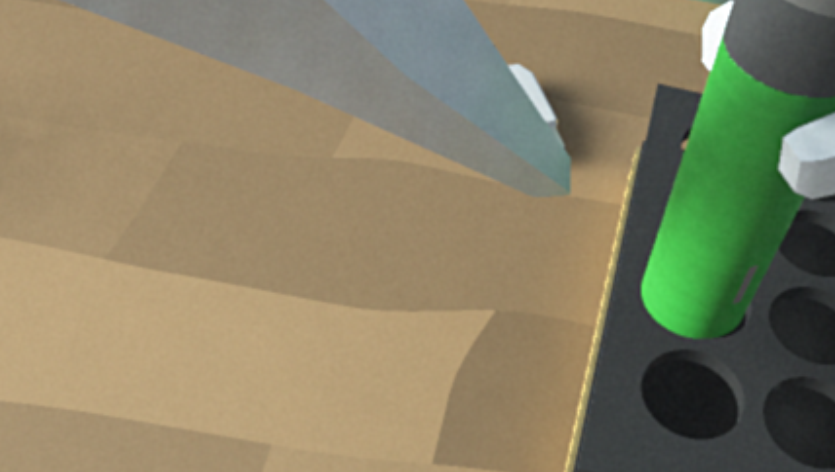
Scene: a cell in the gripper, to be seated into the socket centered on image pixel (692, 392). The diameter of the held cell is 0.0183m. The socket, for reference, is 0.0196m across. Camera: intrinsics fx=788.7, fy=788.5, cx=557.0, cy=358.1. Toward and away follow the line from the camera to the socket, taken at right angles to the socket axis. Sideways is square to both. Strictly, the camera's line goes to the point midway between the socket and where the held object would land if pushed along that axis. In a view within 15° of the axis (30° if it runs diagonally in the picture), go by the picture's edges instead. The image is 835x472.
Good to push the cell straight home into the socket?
No. Shift the cell 7 mm right and 7 mm to the near side. Then guide it straight in.
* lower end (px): (693, 297)
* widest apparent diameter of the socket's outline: 107 px
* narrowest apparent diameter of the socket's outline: 85 px
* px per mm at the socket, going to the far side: 4.4
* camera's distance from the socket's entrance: 14.9 cm
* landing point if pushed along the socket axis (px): (670, 351)
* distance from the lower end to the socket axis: 10 mm
